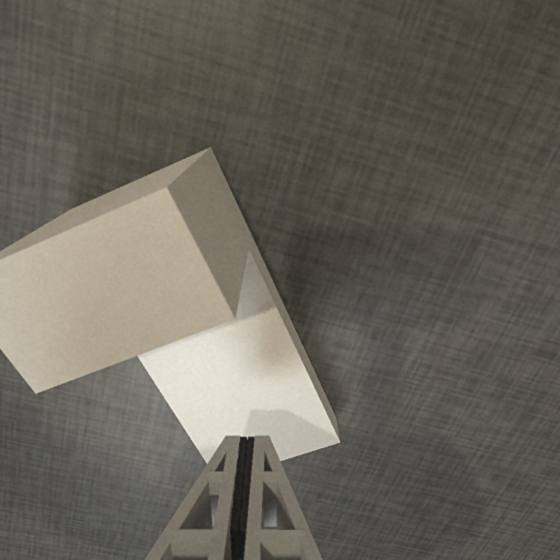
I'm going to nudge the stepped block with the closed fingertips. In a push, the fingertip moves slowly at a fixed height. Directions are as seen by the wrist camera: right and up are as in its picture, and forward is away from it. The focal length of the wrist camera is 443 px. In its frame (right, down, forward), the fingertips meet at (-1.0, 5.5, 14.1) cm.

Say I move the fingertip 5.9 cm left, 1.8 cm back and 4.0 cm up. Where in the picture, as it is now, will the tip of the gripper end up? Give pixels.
(30, 331)

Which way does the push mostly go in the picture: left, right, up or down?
left

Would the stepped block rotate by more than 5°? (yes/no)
yes
